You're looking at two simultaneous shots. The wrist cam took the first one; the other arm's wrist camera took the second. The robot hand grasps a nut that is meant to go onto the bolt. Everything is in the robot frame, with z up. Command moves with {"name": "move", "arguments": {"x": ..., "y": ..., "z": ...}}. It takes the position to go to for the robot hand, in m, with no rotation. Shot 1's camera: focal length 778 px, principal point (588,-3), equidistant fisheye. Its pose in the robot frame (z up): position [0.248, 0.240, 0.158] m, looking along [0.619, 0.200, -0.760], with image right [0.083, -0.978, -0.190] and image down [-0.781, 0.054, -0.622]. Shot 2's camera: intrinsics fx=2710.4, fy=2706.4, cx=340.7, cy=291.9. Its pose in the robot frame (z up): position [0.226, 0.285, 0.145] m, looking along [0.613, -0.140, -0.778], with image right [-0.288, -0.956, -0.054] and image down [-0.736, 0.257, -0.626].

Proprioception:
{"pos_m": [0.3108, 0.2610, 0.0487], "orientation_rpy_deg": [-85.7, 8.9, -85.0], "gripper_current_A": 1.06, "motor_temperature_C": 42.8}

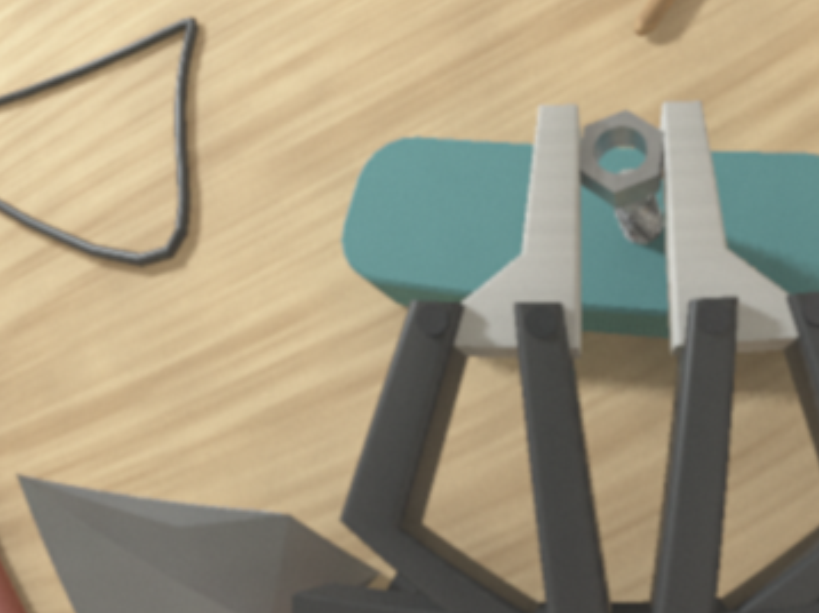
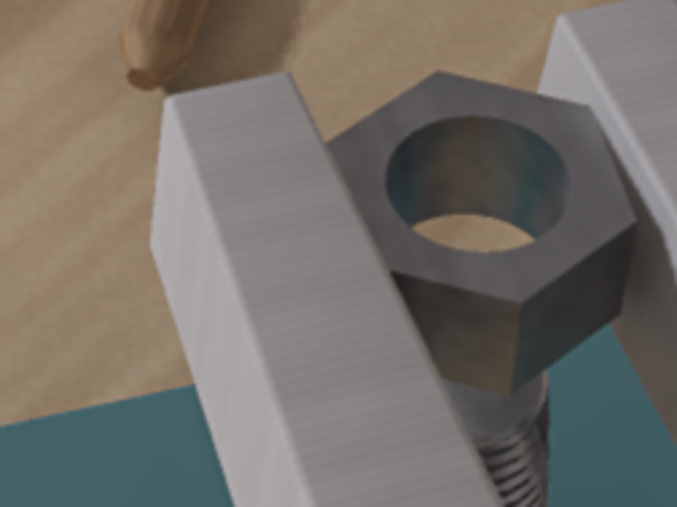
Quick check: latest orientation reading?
[-85.7, 8.9, -85.0]
